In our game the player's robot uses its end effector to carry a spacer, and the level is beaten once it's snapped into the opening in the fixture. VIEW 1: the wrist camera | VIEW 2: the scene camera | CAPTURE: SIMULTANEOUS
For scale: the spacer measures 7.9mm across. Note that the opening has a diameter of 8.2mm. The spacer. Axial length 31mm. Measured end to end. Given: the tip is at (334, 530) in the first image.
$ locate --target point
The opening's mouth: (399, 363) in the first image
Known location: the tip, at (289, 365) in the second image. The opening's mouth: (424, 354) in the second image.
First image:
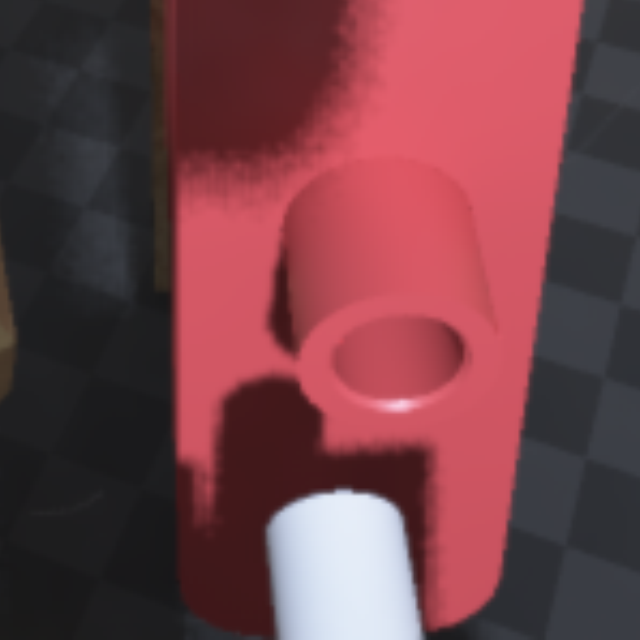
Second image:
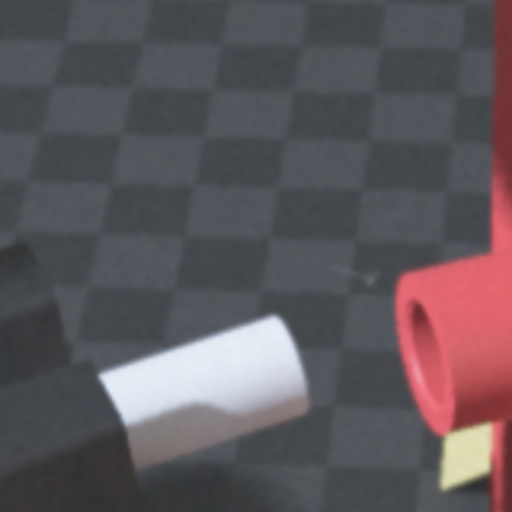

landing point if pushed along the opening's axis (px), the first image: (318, 387)
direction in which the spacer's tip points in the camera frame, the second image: [0.93, -0.32, 0.17]
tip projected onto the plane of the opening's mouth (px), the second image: (403, 338)
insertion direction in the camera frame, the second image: [0.95, -0.24, 0.20]

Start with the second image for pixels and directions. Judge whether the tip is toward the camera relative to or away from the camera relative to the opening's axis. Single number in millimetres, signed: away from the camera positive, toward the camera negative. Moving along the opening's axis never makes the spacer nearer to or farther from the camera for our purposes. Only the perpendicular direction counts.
+5

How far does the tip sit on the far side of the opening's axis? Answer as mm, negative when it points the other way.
+5

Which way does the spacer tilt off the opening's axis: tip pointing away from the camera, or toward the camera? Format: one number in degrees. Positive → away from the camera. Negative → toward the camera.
-1
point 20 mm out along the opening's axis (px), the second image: (178, 413)

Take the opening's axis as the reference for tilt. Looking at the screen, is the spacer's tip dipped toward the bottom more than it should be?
No

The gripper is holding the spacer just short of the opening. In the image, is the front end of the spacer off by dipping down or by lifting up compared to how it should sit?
up
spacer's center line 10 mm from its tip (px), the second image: (170, 405)

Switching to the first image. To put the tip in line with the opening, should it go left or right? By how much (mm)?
5 mm right

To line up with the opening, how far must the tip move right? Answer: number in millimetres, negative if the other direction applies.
+5

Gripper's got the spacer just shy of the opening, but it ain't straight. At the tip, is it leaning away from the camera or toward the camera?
Toward

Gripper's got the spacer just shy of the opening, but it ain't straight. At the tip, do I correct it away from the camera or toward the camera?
Away
